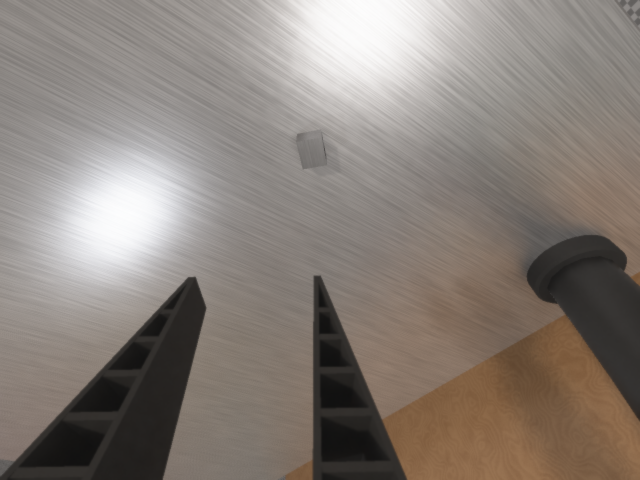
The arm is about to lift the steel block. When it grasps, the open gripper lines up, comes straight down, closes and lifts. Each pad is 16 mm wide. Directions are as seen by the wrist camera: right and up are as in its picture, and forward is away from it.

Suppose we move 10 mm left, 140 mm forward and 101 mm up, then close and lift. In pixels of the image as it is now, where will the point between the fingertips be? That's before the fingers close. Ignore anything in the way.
[279, 135]

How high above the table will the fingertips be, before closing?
8 mm

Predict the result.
A finger hits the steel block on the way in.

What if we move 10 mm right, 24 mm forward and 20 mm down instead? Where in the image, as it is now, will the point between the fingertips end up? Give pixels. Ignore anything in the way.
[292, 329]

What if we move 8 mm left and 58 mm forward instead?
[264, 274]
